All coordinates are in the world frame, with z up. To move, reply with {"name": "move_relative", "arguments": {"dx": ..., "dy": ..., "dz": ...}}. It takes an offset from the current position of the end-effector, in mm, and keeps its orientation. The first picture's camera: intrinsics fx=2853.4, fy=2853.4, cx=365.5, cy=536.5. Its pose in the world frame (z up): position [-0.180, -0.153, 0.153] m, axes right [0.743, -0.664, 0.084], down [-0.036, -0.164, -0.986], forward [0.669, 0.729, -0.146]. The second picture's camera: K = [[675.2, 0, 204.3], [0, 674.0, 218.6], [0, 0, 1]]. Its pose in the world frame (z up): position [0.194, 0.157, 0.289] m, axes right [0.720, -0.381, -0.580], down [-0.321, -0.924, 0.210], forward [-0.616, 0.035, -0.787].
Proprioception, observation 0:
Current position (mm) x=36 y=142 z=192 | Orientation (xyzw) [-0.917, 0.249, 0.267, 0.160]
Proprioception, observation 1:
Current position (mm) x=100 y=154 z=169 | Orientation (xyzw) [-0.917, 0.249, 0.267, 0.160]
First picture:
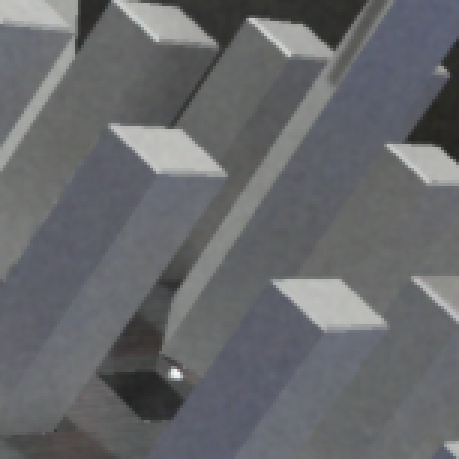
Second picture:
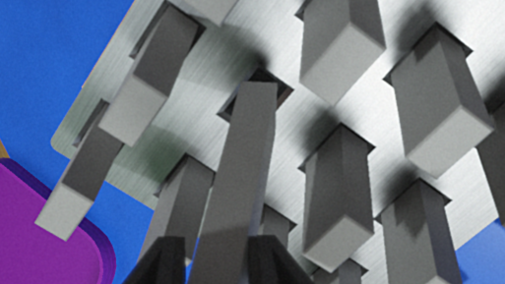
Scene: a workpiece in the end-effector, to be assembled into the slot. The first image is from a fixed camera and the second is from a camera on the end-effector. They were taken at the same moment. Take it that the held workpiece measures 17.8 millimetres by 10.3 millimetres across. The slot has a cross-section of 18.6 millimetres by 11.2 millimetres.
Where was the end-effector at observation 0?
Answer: x=36 y=142 z=192
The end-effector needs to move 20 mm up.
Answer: {"name": "move_relative", "arguments": {"dx": 0, "dy": 0, "dz": 20}}
